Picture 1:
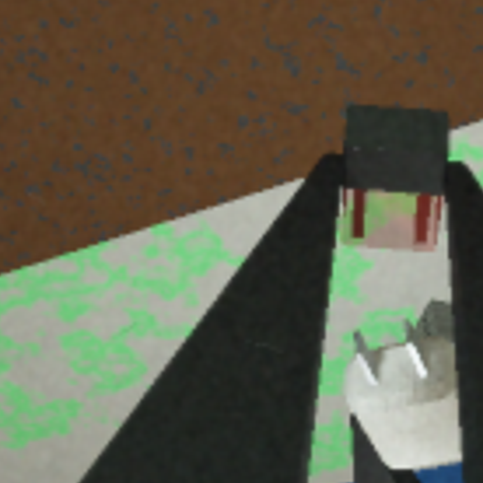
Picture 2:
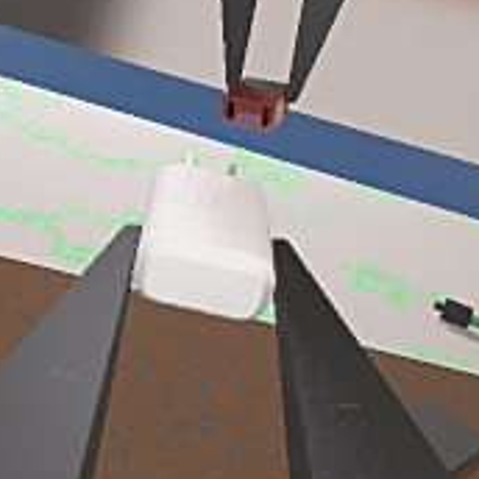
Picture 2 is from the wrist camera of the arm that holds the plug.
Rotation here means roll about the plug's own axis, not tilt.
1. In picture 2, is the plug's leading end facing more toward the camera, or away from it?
away
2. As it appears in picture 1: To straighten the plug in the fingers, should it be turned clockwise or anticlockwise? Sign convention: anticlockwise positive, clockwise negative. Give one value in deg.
-8
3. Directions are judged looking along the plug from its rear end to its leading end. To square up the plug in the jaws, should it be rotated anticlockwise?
yes
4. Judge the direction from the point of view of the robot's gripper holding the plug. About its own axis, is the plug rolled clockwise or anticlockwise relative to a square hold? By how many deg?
clockwise, 8 deg
